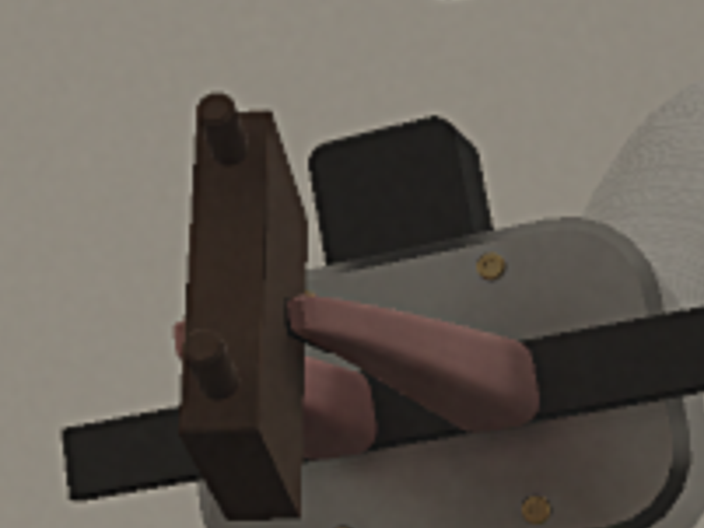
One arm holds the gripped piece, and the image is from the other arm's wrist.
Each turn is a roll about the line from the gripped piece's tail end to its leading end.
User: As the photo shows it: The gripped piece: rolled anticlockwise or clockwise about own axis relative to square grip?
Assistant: clockwise

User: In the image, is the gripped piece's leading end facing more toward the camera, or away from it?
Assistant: toward

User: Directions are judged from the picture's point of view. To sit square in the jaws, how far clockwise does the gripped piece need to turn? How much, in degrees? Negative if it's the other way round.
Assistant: -5

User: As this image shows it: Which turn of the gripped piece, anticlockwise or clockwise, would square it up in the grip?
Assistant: anticlockwise

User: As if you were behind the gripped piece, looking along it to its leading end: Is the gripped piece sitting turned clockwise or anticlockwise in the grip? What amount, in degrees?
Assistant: anticlockwise, 5°
